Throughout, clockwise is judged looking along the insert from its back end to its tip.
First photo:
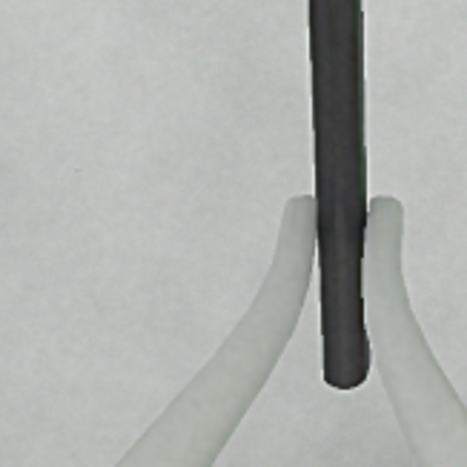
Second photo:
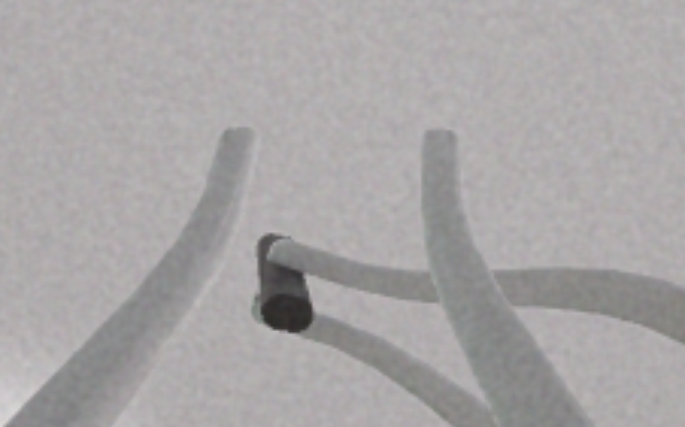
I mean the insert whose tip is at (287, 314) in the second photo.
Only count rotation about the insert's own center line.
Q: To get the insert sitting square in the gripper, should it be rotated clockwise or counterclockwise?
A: Counterclockwise
